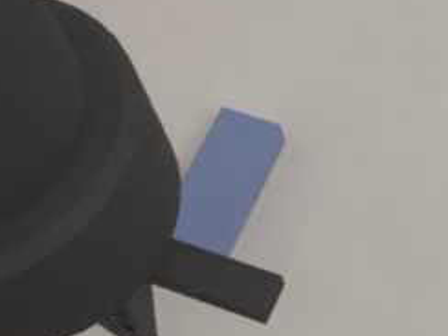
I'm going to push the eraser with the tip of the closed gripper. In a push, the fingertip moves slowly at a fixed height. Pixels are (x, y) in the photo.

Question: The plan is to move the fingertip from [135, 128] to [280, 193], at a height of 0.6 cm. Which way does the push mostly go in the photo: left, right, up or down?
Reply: right

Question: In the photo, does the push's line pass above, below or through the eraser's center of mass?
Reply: Above it

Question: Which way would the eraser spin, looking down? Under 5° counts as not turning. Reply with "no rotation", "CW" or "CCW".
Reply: CW
